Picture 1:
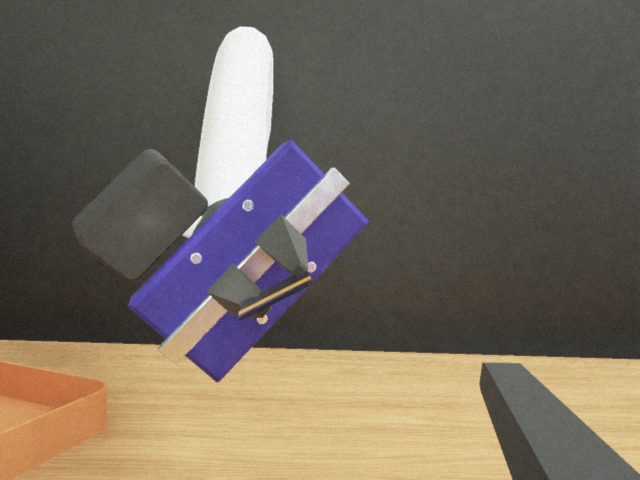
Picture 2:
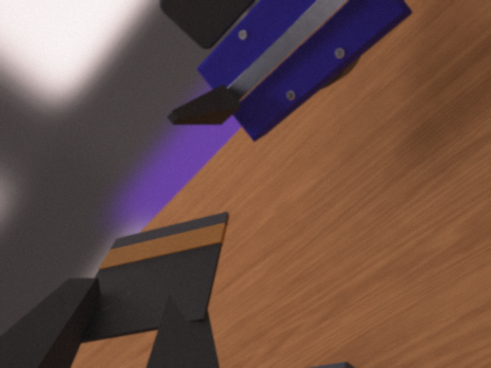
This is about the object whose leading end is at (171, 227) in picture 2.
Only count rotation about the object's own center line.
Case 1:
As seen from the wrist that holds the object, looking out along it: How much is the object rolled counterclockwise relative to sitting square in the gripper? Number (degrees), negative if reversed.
19

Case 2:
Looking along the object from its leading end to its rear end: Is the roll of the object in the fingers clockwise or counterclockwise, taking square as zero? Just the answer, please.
Clockwise

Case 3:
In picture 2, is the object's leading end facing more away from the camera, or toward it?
Away

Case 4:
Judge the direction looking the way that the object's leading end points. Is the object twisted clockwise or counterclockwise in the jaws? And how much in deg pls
Counterclockwise, 19°
